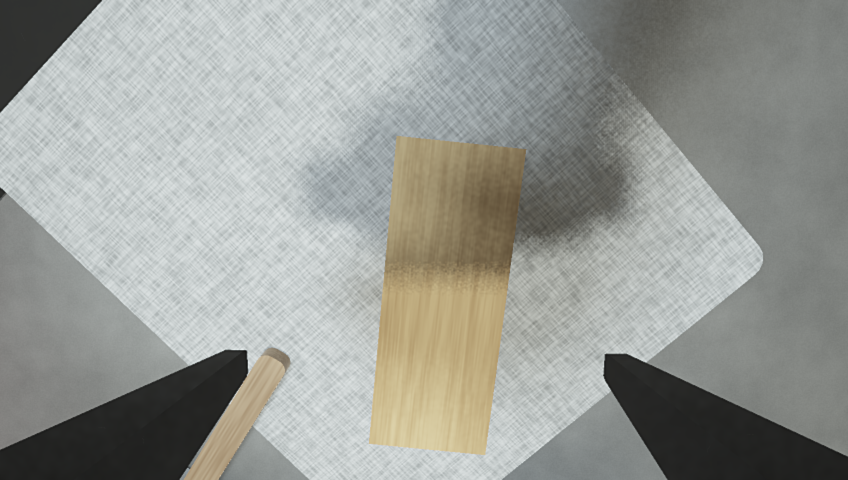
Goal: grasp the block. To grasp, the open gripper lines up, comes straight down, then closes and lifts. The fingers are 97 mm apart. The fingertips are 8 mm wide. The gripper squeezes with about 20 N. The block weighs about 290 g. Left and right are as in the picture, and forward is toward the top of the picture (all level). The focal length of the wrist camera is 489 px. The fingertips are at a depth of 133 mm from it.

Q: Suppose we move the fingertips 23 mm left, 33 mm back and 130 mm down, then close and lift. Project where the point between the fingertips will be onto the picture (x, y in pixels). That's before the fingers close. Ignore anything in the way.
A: [384, 321]

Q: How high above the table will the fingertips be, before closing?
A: 29 mm

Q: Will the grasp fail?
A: Yes.

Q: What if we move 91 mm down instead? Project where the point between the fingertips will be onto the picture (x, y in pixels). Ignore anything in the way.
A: [426, 280]

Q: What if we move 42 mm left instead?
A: [269, 362]

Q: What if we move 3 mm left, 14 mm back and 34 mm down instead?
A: [417, 361]
